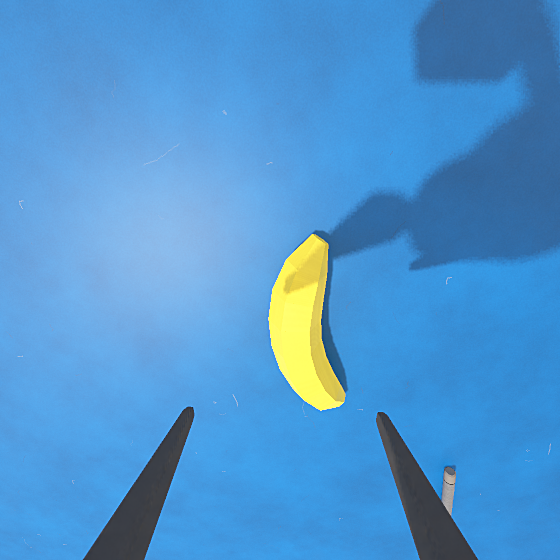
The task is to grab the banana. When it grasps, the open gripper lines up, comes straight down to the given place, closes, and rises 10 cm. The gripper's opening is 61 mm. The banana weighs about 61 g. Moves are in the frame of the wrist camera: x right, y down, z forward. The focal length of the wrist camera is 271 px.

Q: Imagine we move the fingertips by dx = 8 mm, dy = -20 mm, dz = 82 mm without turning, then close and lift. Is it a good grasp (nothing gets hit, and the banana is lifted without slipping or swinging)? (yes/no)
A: yes

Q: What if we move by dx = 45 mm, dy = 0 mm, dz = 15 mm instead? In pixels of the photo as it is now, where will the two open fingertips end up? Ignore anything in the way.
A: [319, 393] and [478, 397]

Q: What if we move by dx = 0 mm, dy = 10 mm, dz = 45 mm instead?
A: [222, 389] and [344, 392]

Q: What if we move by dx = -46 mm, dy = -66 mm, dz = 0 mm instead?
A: [58, 216] and [238, 218]

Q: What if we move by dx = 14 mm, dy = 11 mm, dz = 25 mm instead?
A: [245, 409] and [388, 413]
